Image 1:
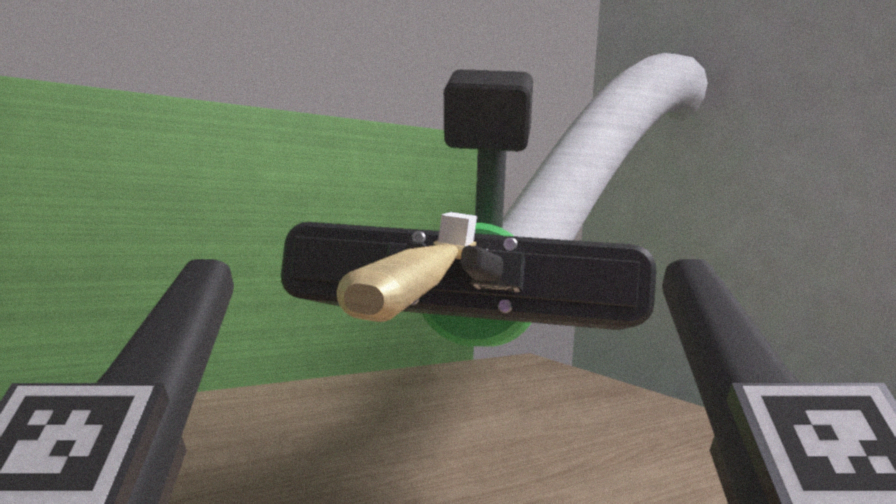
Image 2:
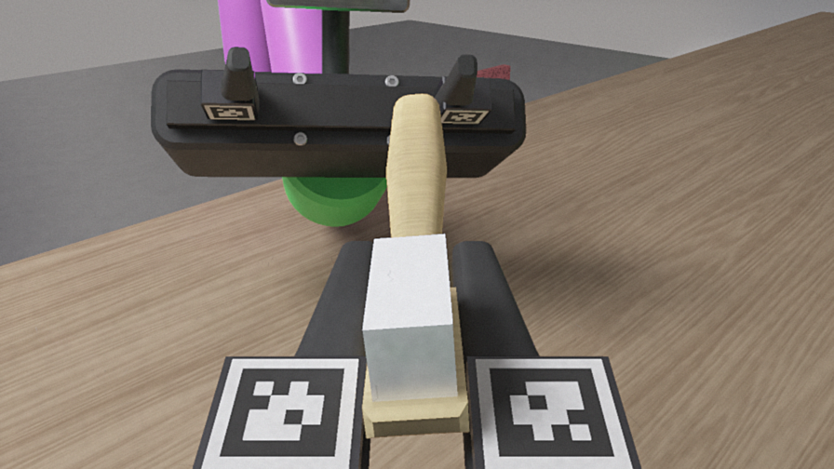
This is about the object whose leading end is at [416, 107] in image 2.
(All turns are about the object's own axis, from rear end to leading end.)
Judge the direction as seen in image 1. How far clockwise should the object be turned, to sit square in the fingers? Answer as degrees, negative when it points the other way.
-5
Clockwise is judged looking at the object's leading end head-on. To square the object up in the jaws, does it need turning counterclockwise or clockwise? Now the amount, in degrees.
counterclockwise, 5°
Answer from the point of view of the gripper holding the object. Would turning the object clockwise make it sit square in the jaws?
yes
